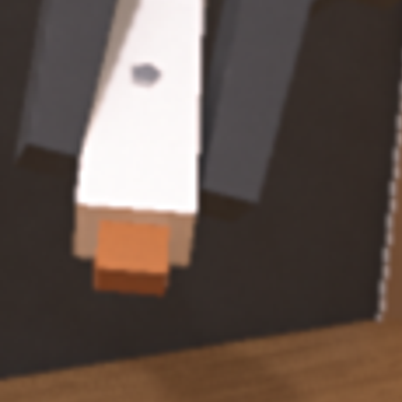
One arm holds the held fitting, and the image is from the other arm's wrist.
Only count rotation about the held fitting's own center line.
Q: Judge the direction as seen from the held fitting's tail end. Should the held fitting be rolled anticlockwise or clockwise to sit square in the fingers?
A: anticlockwise
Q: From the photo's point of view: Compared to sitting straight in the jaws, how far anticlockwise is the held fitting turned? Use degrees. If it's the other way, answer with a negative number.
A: 14
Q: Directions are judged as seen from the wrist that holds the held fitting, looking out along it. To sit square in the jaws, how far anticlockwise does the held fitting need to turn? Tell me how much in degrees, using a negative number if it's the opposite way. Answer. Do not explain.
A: 14
